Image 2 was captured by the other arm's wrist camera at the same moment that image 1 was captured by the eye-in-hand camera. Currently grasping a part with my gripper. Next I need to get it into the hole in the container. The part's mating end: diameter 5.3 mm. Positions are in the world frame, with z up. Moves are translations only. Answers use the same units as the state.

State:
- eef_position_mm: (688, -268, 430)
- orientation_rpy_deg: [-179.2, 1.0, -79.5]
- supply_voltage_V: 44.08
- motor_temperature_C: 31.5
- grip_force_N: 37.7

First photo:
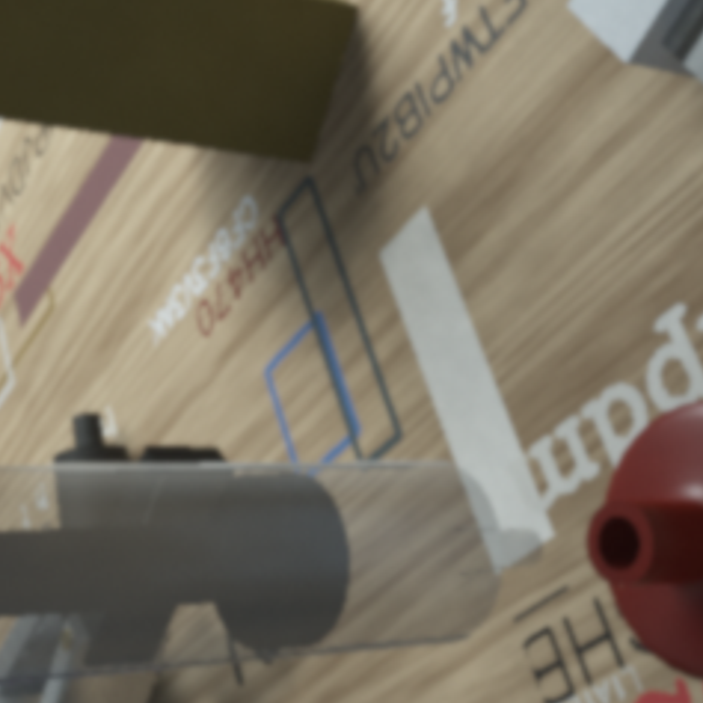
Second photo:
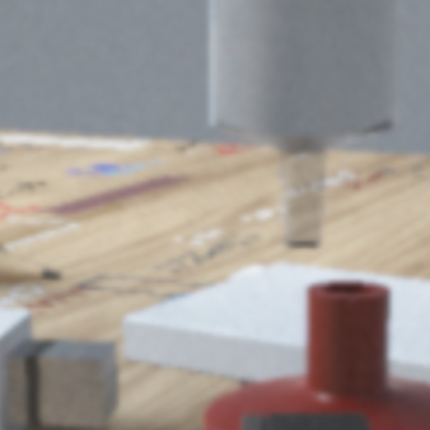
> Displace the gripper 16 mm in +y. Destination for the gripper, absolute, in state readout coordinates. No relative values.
(688, -252, 430)
